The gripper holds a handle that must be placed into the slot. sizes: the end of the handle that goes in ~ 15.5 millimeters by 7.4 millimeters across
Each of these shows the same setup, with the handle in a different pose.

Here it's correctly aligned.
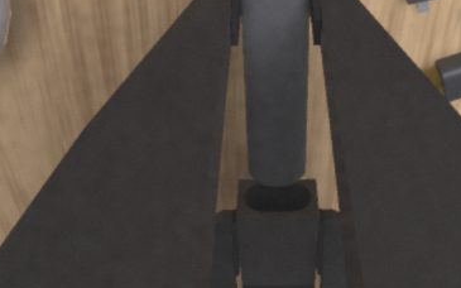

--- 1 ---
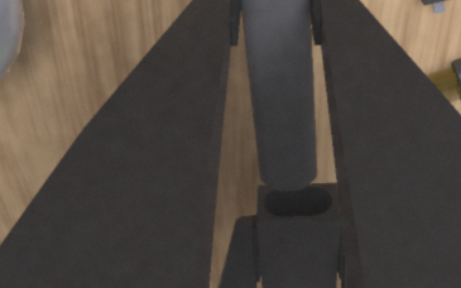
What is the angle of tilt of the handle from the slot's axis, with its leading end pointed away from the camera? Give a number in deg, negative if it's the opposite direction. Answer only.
-1

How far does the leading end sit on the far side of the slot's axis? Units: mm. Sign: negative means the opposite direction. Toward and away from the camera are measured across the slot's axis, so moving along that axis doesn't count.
-0.2

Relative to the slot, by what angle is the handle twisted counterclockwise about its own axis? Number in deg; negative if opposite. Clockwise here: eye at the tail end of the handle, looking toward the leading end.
0
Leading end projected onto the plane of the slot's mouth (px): (289, 202)
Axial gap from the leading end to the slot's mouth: 7.2 mm

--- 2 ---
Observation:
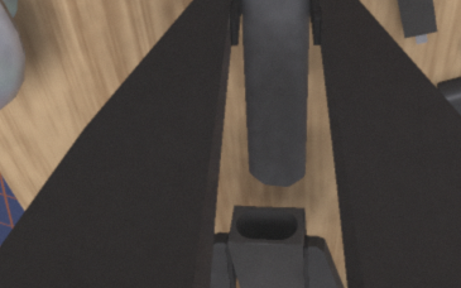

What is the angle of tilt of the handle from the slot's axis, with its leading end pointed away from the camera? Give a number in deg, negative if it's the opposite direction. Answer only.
-6

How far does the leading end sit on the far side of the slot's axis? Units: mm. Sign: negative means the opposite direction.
-3.1

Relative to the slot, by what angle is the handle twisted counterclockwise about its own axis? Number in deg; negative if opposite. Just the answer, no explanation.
-3
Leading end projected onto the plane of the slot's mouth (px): (283, 230)
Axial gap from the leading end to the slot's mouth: 27.2 mm
